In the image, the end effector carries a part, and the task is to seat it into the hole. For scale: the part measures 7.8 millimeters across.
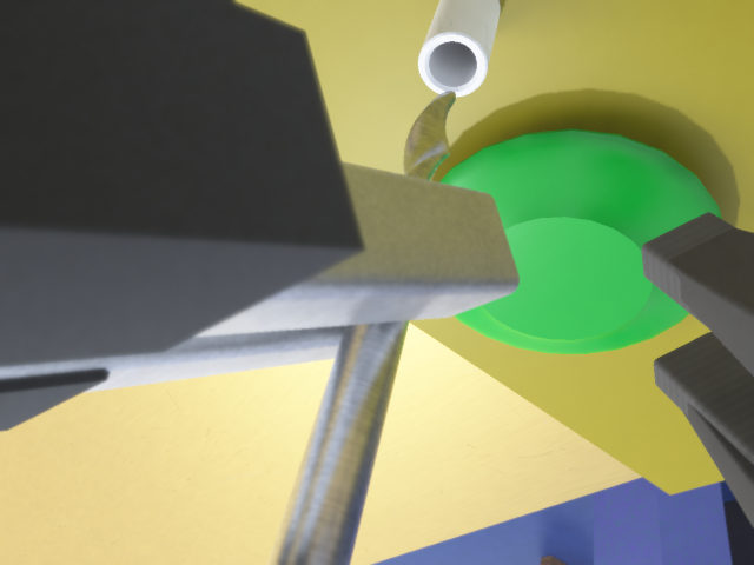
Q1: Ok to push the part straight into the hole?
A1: Yes. It's lined up and straight, so slide it straight in.
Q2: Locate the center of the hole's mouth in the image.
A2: [452, 66]
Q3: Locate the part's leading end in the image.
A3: [440, 105]
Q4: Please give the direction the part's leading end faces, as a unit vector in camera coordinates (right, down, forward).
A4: [0.22, -0.72, 0.66]
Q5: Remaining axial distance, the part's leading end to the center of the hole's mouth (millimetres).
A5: 15 mm
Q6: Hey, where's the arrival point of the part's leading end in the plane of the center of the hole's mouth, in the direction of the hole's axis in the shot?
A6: [451, 66]
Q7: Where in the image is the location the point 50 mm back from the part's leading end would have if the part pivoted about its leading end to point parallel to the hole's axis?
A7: [380, 306]
